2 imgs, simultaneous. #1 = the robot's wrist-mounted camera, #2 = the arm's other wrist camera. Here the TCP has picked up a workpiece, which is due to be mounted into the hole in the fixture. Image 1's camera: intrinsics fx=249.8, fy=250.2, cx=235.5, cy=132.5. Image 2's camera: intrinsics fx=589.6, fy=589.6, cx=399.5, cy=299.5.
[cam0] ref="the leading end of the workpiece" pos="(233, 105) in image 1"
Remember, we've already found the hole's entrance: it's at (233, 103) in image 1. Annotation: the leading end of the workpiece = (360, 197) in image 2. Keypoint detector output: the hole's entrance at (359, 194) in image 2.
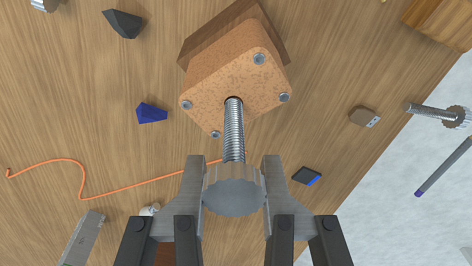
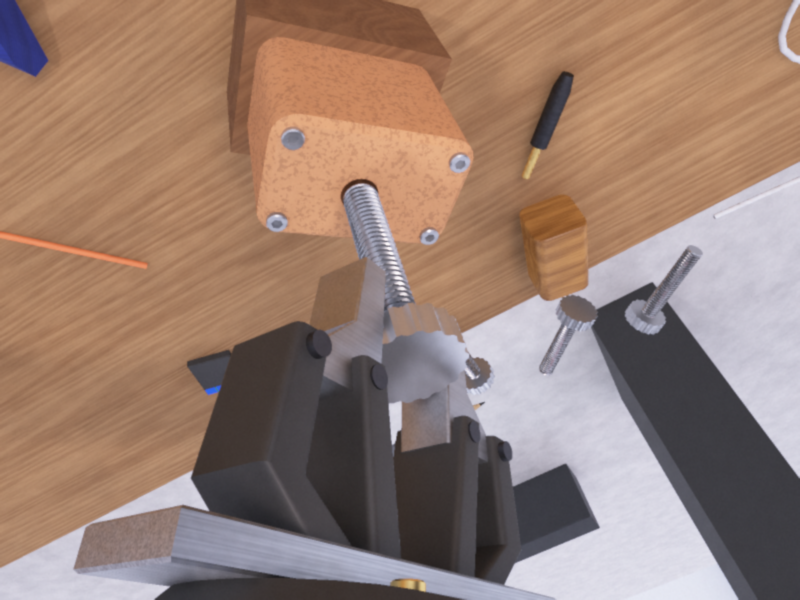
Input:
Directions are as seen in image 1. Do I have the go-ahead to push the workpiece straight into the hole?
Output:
Yes. It's lined up and straight, so slide it straight in.

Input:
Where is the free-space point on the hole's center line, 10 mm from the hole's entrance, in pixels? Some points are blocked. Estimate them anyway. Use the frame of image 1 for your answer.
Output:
(233, 114)

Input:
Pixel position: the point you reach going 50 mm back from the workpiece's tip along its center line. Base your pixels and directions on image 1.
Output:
(233, 175)

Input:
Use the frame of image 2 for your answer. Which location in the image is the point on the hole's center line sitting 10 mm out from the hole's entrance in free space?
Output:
(366, 216)

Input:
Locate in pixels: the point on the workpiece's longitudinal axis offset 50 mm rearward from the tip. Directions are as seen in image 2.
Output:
(401, 330)

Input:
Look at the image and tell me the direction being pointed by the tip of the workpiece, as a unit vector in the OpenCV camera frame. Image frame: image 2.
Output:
[-0.23, -0.70, 0.67]

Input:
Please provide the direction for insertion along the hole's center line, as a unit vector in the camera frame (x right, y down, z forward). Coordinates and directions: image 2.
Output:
[-0.23, -0.71, 0.67]

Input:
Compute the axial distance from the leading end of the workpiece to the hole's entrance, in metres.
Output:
0.0012 m

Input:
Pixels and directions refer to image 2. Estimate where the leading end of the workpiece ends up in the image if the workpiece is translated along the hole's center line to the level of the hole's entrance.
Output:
(359, 194)

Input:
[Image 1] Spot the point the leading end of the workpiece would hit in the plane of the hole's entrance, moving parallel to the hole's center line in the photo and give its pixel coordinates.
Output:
(233, 103)
